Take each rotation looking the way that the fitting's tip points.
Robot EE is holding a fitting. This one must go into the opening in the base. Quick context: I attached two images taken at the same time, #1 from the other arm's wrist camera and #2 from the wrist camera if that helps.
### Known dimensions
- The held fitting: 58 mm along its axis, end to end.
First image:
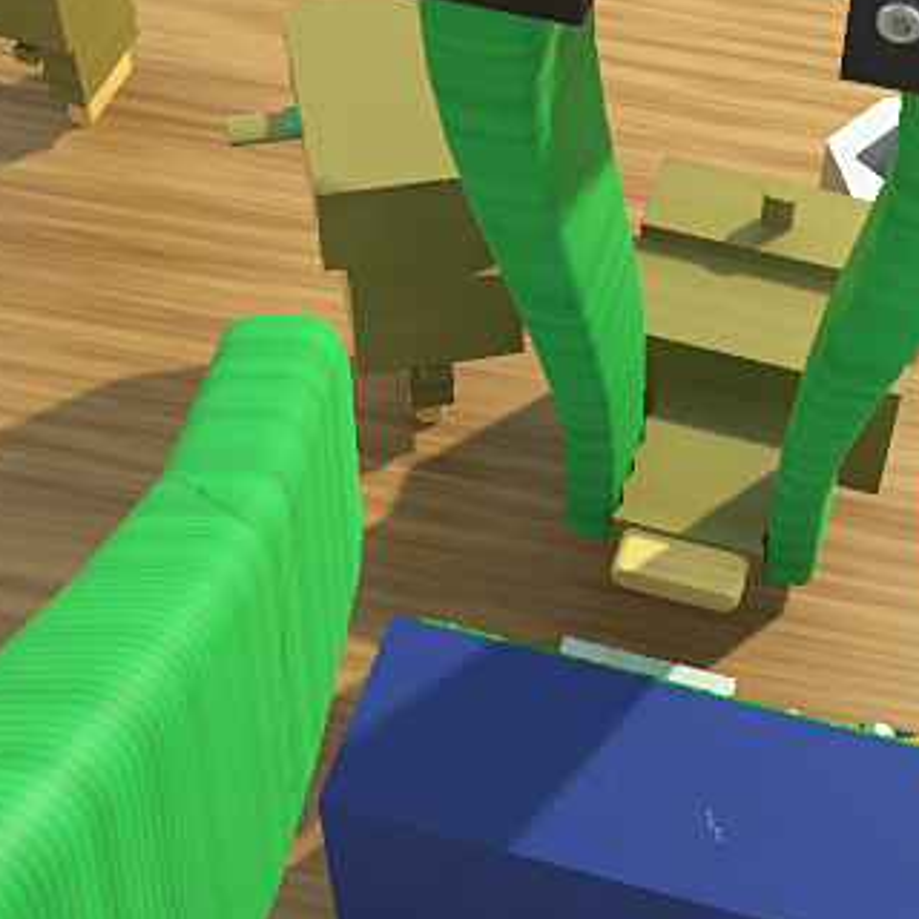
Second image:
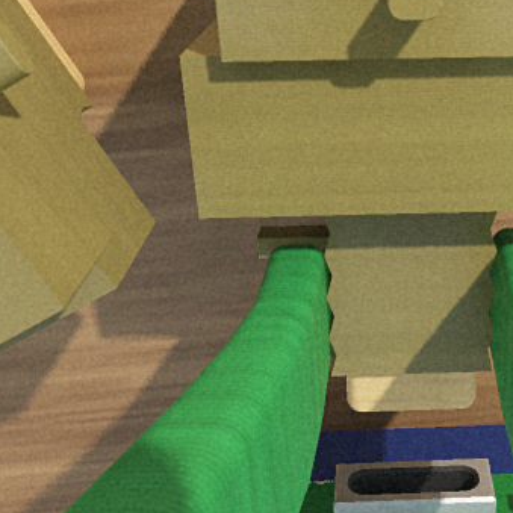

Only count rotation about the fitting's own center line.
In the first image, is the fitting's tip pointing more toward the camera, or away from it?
Toward
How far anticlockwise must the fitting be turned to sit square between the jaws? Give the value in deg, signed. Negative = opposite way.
-1
